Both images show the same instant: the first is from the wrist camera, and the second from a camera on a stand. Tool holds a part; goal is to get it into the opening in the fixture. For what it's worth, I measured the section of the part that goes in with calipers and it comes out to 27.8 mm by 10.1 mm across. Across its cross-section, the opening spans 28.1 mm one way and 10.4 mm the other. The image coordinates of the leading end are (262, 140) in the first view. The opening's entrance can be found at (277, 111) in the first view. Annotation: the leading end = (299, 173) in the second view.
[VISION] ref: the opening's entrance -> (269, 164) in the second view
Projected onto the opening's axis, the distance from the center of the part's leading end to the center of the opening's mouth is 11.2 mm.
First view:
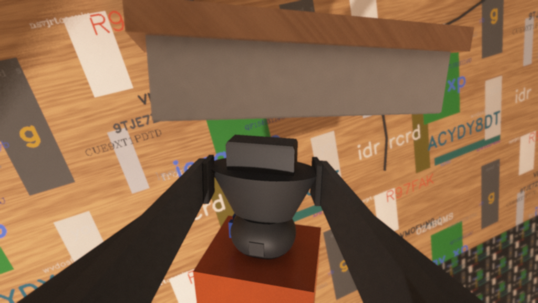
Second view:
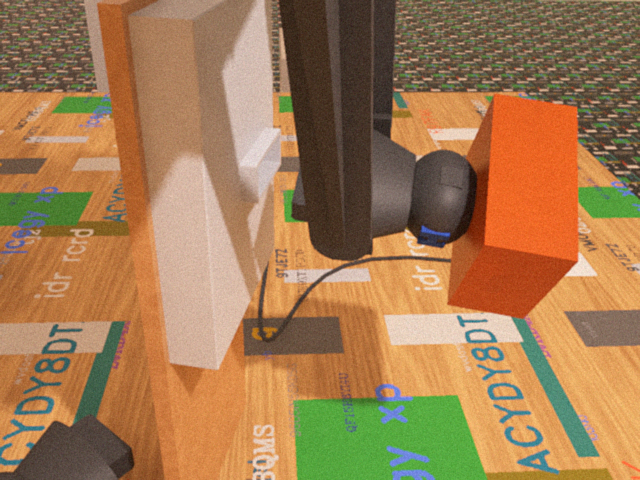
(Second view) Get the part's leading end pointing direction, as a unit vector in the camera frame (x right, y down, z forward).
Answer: [-0.98, -0.18, 0.05]
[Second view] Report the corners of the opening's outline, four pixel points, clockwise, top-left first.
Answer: (279, 133), (280, 162), (258, 198), (258, 167)
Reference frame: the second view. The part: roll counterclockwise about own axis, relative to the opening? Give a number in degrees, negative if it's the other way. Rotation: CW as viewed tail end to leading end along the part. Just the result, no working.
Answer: 31
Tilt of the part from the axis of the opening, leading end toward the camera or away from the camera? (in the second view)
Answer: toward
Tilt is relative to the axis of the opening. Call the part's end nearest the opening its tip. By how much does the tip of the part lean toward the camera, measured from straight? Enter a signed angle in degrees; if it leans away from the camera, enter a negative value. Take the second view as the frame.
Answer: 6°
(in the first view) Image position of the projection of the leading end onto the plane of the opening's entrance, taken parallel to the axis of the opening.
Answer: (262, 112)
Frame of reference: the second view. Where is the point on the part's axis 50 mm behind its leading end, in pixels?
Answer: (460, 201)
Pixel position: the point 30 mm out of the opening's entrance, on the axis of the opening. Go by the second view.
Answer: (362, 173)
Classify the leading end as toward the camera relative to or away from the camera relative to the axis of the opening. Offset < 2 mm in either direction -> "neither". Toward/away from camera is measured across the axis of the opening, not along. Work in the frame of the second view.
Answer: toward
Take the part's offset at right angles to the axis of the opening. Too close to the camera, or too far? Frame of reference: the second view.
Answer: Too close.
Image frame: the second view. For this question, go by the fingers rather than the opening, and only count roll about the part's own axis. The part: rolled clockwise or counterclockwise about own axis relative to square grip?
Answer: counterclockwise
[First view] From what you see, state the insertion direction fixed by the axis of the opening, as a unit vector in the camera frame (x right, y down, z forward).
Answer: [0.02, -0.97, -0.24]
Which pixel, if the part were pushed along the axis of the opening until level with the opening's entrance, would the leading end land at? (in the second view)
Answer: (264, 169)
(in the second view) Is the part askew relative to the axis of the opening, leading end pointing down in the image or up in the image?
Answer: up
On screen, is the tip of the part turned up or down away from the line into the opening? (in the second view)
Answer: up
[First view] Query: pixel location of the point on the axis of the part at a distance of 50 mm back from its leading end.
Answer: (263, 241)
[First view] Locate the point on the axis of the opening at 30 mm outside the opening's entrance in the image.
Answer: (275, 181)
